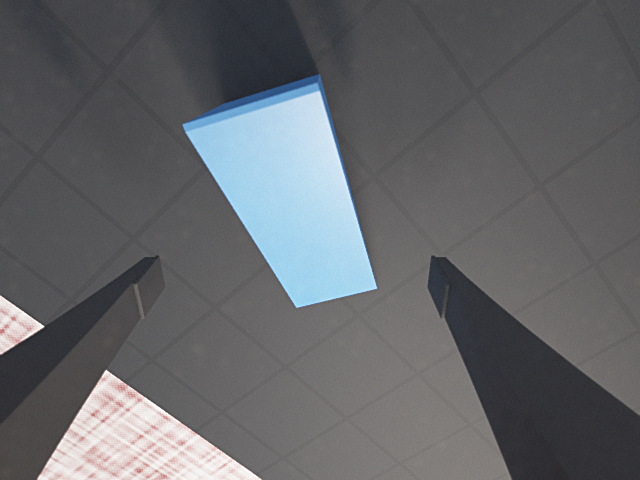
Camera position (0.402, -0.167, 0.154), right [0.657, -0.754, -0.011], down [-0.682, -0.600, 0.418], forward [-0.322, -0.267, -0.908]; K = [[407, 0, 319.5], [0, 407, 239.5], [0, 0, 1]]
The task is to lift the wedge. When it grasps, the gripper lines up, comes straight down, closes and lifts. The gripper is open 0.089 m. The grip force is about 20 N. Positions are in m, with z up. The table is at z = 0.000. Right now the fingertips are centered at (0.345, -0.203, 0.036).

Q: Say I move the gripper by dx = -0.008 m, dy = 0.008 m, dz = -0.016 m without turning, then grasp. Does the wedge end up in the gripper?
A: No.
